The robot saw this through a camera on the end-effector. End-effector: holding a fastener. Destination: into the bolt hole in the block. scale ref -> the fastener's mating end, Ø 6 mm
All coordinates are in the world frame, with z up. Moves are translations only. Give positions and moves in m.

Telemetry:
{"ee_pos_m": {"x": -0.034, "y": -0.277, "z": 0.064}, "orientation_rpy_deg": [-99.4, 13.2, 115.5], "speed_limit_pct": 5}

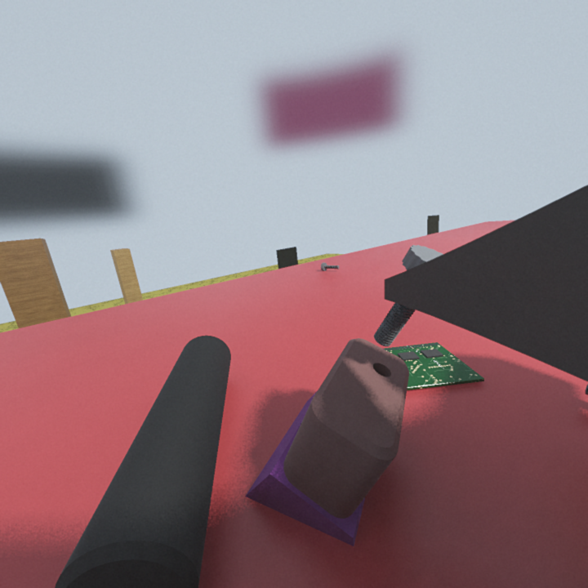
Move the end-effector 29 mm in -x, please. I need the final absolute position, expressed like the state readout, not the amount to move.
{"x": -0.063, "y": -0.277, "z": 0.064}

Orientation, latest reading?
[-99.4, 13.2, 115.5]
